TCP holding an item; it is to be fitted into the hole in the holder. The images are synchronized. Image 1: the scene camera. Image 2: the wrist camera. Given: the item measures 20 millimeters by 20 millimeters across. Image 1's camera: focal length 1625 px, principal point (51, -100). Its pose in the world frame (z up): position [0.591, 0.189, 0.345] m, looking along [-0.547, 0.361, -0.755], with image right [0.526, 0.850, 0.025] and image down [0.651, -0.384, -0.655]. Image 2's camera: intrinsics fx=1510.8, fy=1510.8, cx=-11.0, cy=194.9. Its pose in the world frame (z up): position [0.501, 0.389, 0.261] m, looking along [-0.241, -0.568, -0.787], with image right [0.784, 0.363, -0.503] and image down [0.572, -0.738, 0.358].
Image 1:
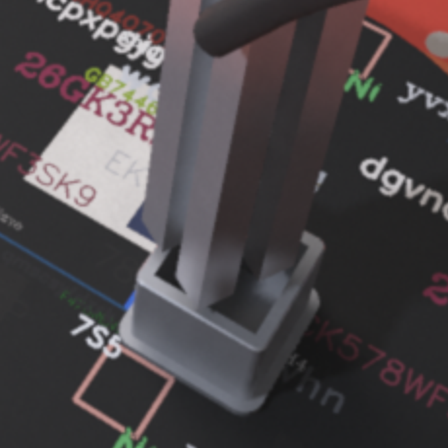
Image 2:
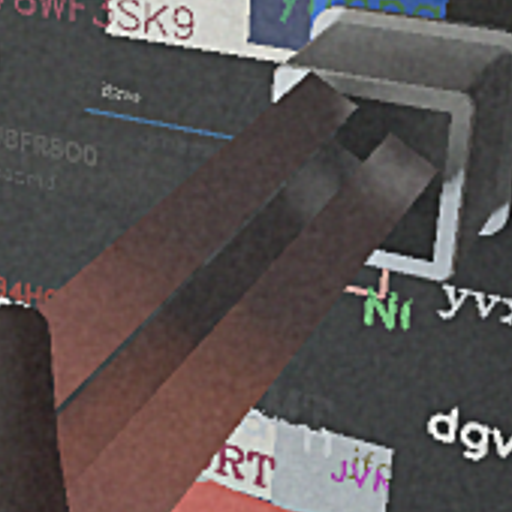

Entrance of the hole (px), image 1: (232, 260)
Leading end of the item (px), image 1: (217, 242)
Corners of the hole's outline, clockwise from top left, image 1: (209, 191), (309, 246), (255, 334), (153, 275)
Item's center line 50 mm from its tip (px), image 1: (249, 83)
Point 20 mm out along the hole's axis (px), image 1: (244, 203)
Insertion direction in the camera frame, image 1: [-0.03, 0.66, 0.76]
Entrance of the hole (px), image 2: (362, 173)
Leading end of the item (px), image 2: (329, 175)
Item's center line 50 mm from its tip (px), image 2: (170, 343)
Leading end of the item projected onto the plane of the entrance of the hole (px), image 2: (336, 167)
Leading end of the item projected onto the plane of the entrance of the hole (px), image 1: (215, 250)

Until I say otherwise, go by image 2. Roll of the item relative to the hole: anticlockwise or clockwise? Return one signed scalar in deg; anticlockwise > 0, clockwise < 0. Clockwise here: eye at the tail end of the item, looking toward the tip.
-30

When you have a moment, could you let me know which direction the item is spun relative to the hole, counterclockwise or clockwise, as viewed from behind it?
Clockwise

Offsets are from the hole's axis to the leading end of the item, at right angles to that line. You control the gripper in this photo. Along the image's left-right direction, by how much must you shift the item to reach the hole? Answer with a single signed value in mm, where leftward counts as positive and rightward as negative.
-3.5 mm

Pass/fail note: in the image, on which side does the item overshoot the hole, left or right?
Left

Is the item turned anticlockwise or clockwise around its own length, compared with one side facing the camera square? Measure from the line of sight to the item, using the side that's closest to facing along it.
Anticlockwise

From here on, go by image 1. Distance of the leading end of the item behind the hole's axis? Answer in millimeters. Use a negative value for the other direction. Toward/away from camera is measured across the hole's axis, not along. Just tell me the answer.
1.2
